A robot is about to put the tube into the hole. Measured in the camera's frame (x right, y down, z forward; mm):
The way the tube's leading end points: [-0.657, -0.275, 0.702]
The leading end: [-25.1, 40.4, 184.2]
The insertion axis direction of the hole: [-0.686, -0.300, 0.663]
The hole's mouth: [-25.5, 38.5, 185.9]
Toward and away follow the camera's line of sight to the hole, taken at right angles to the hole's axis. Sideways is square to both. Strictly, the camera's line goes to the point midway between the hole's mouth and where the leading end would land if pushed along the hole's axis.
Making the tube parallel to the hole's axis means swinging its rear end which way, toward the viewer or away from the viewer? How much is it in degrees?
Away, 3 deg

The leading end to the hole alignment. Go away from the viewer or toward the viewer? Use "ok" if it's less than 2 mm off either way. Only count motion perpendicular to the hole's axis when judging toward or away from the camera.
ok

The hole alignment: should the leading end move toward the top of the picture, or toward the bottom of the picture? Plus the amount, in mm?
Up, 1.6 mm
